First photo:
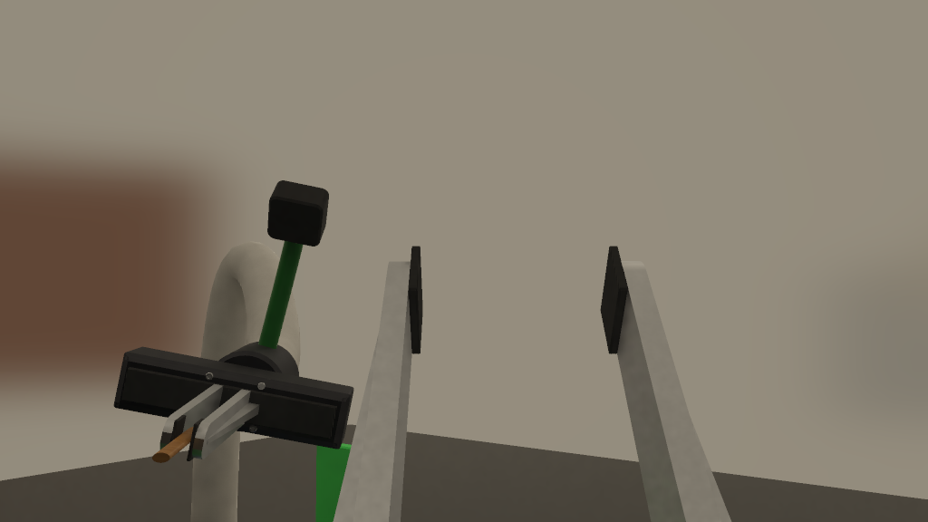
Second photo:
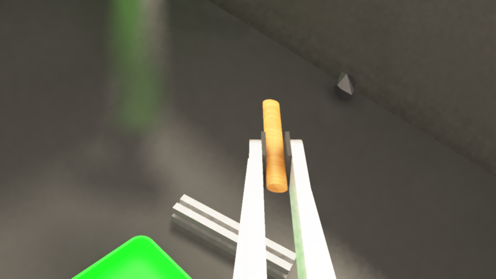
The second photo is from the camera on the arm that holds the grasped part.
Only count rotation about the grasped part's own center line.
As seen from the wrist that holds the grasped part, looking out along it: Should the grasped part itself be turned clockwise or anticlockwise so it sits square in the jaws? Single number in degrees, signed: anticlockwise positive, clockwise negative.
11
